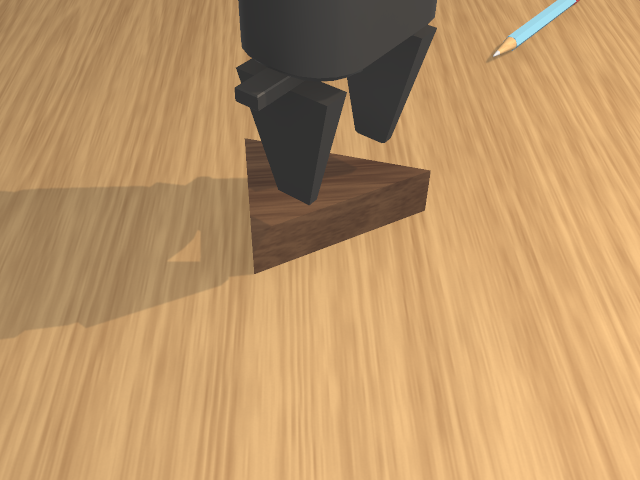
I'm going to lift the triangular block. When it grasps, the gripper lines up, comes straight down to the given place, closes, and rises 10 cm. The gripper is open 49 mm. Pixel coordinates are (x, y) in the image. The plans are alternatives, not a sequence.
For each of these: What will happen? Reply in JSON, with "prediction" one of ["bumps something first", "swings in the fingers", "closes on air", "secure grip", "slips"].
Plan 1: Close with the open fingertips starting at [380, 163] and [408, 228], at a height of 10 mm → {"prediction": "secure grip"}
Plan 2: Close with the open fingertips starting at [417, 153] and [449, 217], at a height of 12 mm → {"prediction": "secure grip"}
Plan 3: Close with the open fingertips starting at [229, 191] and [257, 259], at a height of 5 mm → {"prediction": "bumps something first"}
